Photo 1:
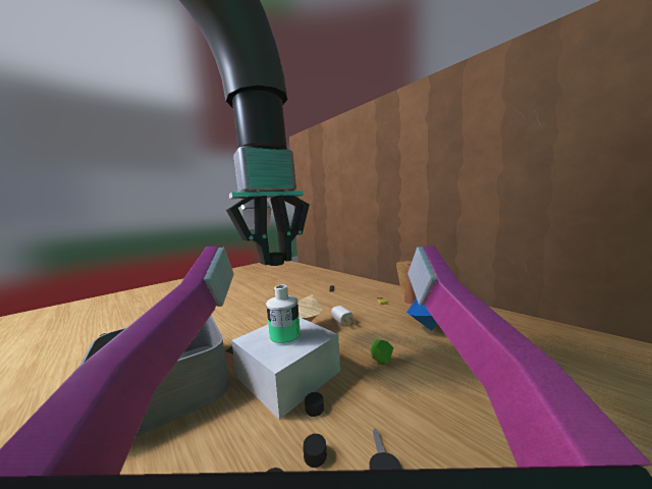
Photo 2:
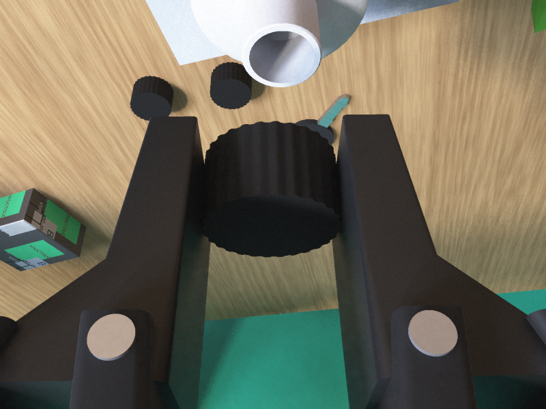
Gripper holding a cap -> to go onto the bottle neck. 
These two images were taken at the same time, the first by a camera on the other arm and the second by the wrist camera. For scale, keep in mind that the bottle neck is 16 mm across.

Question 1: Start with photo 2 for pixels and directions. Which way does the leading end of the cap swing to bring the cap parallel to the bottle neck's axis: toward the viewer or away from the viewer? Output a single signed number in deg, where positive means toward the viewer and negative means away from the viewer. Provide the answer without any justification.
-5
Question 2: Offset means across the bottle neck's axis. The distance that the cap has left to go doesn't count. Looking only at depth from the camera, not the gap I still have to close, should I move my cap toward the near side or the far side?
Toward the far side.
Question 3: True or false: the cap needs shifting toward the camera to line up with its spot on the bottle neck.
False
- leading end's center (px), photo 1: (275, 263)
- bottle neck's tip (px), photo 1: (281, 286)
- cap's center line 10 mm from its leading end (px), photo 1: (275, 255)
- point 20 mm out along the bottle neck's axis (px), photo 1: (279, 271)
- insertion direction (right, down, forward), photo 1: [0.05, 0.99, 0.16]
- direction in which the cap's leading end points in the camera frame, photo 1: [0.00, 0.97, 0.23]
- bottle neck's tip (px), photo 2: (281, 58)
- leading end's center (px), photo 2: (270, 161)
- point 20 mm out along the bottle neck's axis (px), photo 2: (284, 133)
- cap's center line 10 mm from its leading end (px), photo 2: (271, 217)
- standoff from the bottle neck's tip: 30 mm
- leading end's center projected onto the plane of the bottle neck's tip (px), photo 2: (268, 40)
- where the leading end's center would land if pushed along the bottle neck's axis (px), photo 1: (277, 286)
